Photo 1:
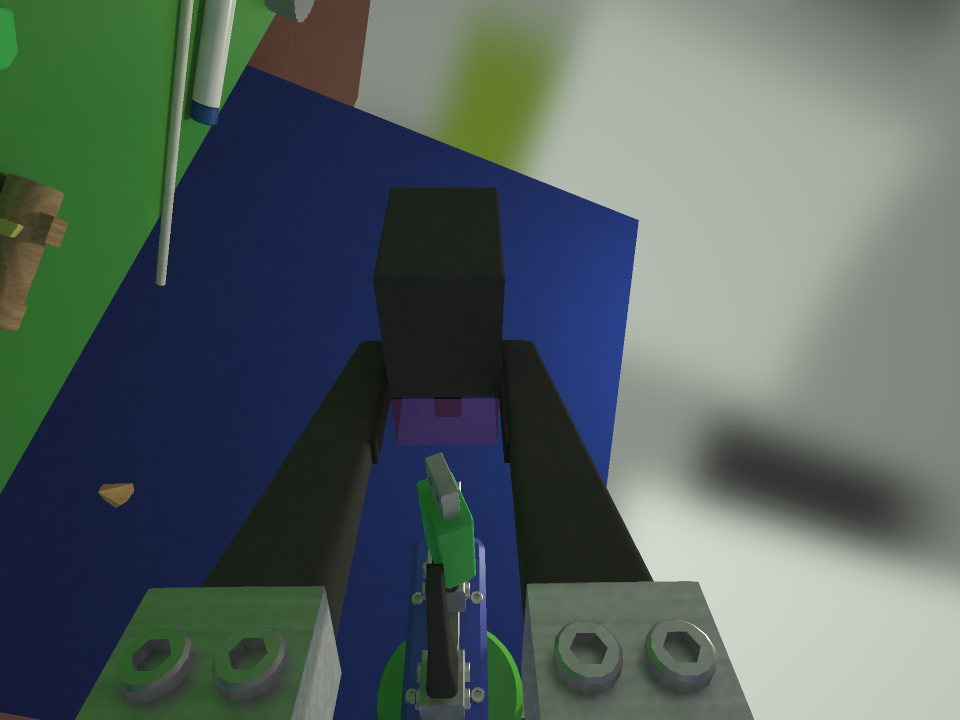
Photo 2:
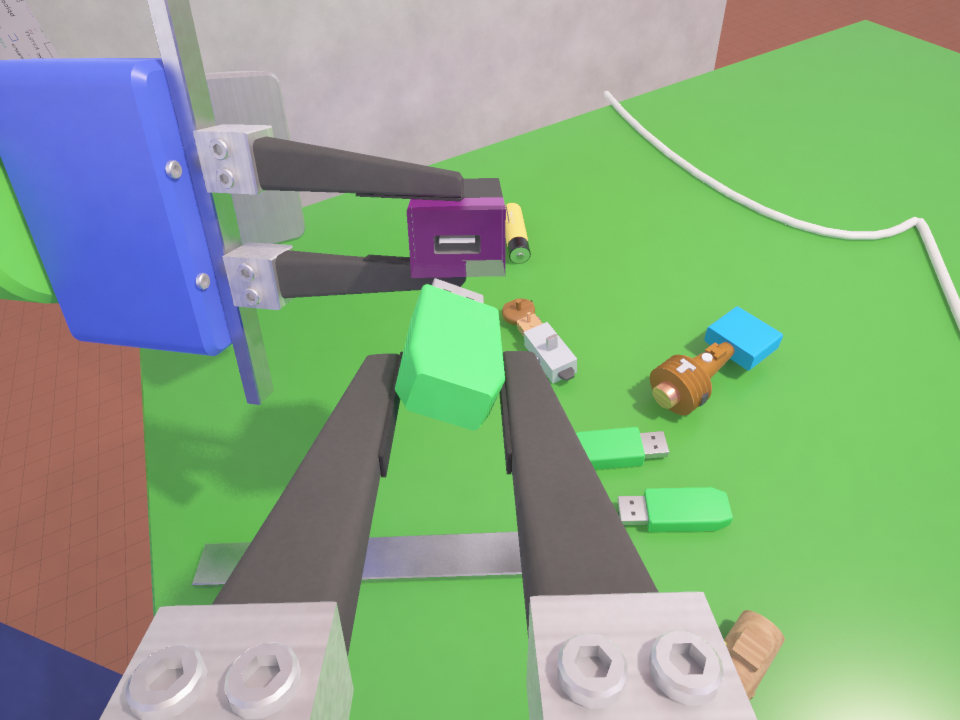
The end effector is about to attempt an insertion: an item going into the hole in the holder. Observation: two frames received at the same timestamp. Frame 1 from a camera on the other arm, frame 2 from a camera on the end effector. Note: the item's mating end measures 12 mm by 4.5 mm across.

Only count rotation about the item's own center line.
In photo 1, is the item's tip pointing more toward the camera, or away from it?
Toward
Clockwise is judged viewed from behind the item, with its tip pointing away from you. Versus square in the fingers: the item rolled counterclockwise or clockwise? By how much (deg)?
Clockwise, 21°
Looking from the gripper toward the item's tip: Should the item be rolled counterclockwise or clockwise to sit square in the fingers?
Counterclockwise
